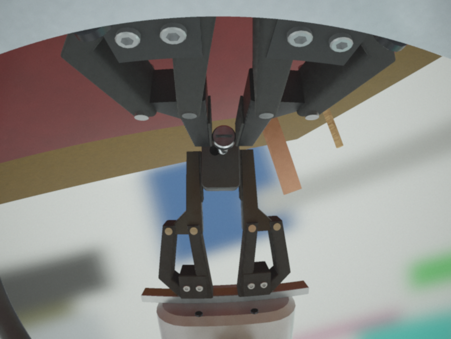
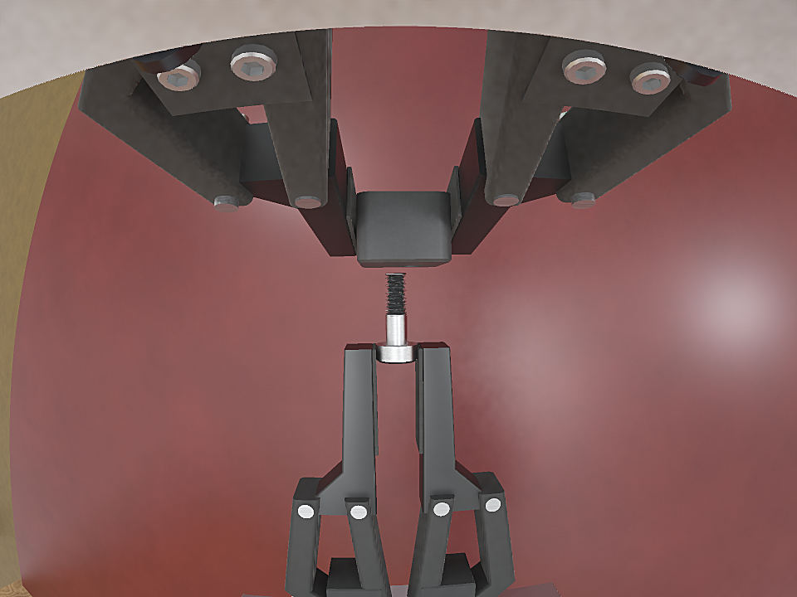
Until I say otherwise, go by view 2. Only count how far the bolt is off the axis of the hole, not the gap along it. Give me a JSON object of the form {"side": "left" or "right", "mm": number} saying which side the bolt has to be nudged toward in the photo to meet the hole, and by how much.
{"side": "right", "mm": 4.3}
